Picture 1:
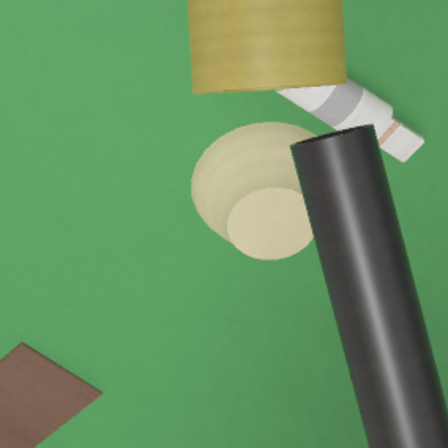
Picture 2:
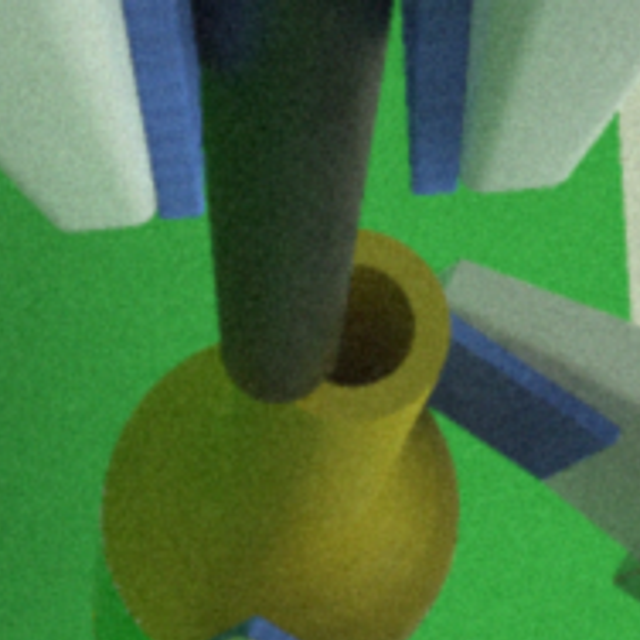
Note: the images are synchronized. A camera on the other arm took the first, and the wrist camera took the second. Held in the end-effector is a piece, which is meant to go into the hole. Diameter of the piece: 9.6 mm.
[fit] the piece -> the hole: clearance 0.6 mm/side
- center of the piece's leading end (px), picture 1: (331, 134)
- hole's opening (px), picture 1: (269, 88)
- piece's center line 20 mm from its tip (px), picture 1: (376, 306)
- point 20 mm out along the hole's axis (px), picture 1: (280, 272)
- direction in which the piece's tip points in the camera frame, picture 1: [-0.26, -0.97, -0.03]
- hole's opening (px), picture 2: (351, 324)
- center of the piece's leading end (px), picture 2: (279, 343)
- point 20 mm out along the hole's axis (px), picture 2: (392, 217)
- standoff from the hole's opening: 5.5 mm
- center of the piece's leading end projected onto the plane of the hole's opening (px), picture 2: (271, 368)
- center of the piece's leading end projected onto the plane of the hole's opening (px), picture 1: (328, 85)
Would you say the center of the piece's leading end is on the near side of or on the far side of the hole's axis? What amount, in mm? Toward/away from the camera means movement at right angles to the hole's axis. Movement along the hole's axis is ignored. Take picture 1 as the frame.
4.2 mm to the far side
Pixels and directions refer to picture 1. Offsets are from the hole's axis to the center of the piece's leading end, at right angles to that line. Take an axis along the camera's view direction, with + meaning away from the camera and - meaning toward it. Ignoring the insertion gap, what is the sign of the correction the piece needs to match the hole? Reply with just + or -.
-
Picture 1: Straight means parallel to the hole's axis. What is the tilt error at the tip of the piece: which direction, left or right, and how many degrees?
Left, 11°
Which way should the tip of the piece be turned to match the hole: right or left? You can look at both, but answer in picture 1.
Right
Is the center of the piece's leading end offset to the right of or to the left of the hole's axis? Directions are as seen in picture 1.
right
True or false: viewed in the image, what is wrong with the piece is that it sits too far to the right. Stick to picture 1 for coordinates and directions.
True
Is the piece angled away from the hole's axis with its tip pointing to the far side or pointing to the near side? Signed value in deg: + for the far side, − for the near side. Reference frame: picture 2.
11
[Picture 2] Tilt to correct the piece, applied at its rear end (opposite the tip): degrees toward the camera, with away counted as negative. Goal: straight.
-11°
